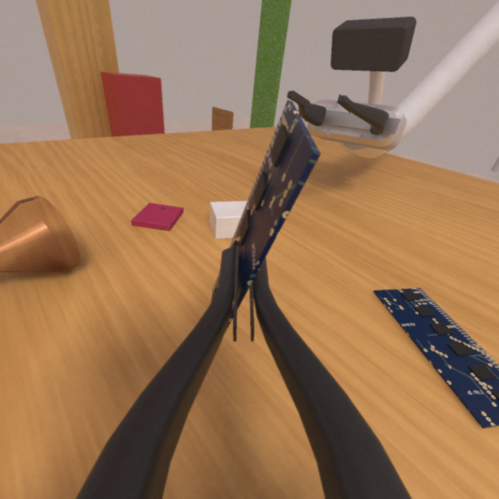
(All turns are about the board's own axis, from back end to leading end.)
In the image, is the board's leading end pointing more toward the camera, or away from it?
Away
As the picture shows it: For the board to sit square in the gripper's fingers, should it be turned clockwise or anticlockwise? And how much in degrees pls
Anticlockwise, 18.5 deg
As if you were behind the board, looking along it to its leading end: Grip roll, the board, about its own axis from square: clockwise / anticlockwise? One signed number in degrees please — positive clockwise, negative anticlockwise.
18.5
